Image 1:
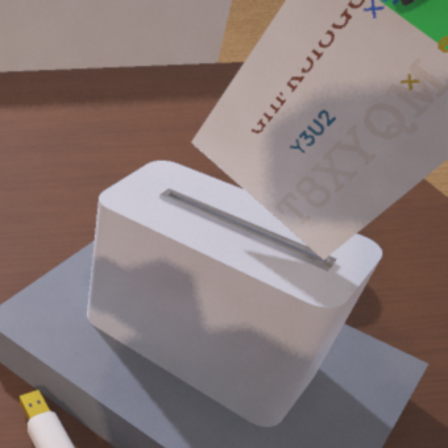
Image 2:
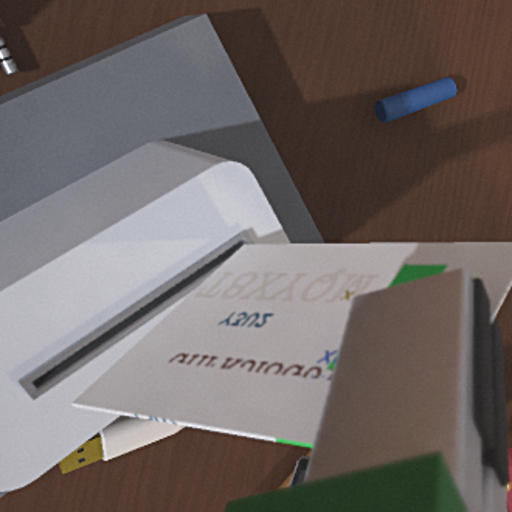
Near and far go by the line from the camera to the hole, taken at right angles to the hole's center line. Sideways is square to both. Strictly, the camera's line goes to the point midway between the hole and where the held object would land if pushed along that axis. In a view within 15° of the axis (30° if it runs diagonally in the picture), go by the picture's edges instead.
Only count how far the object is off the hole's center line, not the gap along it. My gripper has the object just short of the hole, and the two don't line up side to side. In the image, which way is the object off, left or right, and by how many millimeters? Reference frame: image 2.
Right, 1.5 mm

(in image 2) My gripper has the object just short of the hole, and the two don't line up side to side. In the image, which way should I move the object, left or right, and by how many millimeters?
Left, 1.5 mm

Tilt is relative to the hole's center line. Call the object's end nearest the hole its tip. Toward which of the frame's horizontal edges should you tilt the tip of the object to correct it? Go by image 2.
Toward the top edge

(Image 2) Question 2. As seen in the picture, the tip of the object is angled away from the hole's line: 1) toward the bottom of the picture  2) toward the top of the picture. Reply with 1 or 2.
1

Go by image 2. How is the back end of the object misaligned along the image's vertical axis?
Tilted up

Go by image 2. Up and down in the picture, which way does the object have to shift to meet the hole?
Down

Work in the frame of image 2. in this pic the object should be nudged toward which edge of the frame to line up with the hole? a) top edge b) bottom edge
b

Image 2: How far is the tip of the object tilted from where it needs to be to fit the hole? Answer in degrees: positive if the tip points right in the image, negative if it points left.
-19.8°

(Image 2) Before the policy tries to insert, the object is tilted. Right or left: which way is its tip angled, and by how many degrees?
Left, 19.8 degrees
